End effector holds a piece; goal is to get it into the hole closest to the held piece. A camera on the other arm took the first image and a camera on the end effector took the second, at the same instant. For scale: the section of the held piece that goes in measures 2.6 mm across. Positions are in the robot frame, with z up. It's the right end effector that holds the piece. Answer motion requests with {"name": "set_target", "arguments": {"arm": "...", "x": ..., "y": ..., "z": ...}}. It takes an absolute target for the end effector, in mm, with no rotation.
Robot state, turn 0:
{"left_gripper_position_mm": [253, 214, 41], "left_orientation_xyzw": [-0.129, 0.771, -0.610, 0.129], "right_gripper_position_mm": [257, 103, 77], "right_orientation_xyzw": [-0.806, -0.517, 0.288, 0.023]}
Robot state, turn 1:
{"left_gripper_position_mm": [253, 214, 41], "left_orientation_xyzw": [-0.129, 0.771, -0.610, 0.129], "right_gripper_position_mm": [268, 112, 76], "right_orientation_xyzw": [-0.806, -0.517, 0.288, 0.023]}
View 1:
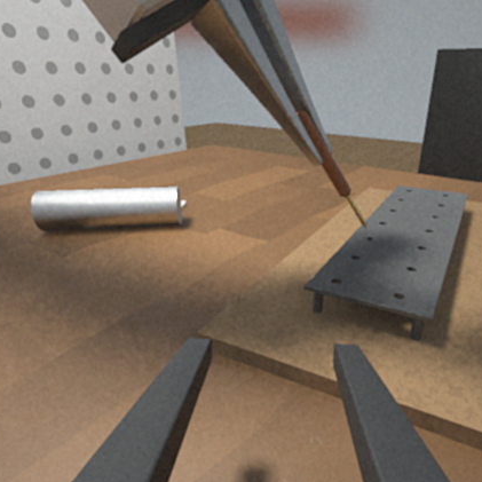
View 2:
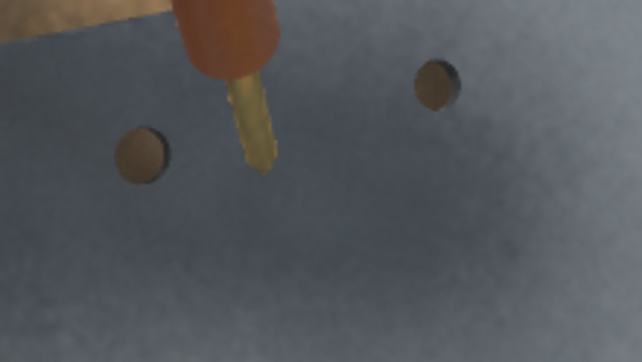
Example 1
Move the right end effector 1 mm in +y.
{"name": "set_target", "arguments": {"arm": "right", "x": 268, "y": 113, "z": 76}}
